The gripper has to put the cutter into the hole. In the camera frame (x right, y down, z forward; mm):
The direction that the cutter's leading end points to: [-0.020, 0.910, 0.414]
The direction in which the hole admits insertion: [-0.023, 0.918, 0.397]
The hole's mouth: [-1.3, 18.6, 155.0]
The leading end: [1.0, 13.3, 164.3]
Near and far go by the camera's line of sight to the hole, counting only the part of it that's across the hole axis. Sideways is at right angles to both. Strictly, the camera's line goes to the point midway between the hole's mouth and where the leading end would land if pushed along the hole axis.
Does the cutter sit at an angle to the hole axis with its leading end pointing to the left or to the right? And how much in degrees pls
0 deg
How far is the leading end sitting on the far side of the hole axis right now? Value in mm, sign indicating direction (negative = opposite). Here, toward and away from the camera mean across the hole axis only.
10.7
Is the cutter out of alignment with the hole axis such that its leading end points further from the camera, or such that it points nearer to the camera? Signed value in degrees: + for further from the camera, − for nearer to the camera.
1
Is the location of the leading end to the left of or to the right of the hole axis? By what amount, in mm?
2.2 mm right
